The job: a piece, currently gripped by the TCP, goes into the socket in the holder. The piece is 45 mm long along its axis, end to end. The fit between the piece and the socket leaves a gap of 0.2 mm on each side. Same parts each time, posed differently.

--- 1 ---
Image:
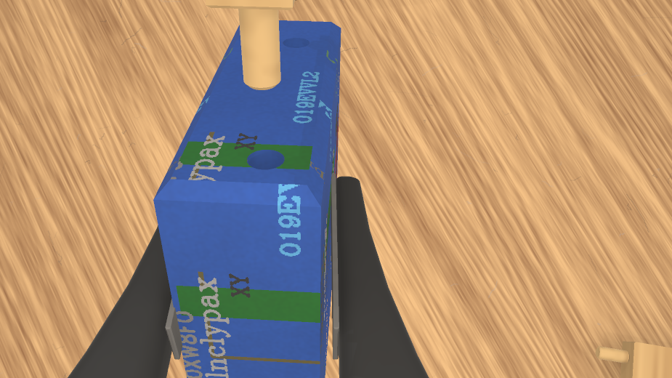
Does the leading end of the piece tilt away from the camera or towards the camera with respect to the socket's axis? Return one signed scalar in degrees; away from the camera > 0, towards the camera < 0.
0
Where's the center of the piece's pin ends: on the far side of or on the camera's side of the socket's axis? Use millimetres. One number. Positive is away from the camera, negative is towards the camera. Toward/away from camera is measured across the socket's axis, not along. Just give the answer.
0
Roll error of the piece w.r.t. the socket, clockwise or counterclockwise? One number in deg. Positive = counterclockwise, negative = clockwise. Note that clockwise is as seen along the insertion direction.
0
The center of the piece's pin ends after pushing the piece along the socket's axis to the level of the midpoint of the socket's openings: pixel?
(284, 90)
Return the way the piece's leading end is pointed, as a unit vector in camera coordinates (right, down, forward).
[-0.01, 0.81, 0.58]

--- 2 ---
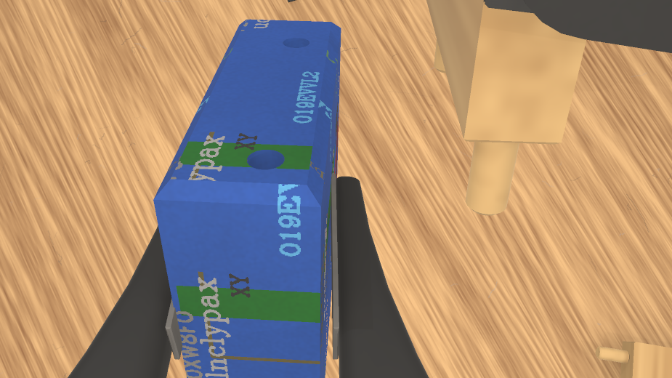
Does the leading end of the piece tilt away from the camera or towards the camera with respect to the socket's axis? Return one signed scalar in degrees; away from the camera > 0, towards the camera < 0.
-2
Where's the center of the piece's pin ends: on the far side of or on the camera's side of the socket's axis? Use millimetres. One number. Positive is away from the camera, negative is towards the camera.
-12
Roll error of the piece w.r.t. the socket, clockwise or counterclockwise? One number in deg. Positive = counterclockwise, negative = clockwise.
0
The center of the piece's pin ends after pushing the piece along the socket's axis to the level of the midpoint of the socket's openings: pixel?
(460, 134)
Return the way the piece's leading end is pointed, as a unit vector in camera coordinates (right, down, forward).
[0.00, 0.83, 0.55]

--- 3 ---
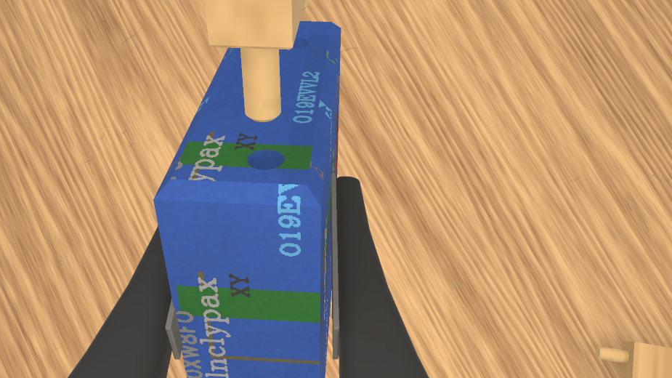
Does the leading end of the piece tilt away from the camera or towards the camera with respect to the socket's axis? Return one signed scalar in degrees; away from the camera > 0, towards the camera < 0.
0
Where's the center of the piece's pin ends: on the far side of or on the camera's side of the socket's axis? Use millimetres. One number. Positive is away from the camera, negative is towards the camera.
0
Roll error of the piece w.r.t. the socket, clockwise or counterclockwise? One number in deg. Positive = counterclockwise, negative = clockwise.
0
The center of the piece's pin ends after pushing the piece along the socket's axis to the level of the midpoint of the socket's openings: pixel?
(283, 91)
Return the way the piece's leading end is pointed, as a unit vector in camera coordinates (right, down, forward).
[-0.01, 0.81, 0.58]

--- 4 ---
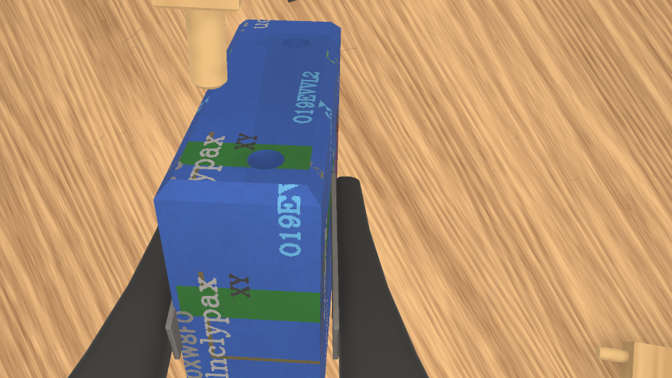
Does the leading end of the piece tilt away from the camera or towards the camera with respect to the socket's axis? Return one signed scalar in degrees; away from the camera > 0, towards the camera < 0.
0
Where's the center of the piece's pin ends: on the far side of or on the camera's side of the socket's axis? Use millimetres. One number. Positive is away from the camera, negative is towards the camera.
+2
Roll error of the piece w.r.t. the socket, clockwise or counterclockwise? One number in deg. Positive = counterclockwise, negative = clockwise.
+4
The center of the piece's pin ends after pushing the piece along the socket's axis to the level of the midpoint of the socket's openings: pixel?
(233, 87)
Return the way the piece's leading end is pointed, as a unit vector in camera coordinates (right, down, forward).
[-0.05, 0.81, 0.58]

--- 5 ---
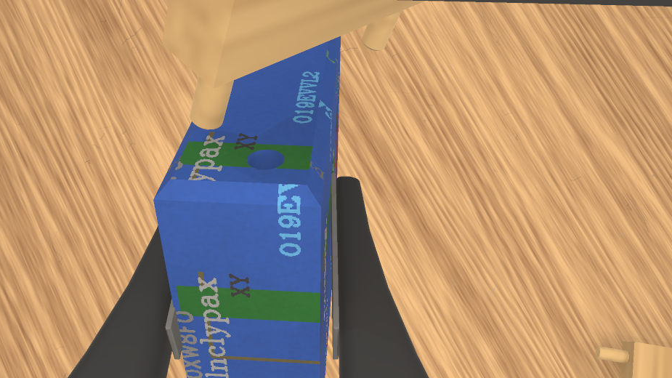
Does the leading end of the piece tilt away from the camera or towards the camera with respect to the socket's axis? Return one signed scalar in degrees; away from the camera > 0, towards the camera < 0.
+12
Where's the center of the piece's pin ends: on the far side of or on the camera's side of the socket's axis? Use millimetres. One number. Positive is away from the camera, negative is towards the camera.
+1
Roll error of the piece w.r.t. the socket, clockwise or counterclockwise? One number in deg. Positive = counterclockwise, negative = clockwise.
-35
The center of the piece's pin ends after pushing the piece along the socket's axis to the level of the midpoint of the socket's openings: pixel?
(300, 87)
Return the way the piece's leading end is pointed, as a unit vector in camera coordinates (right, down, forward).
[-0.31, 0.65, 0.69]
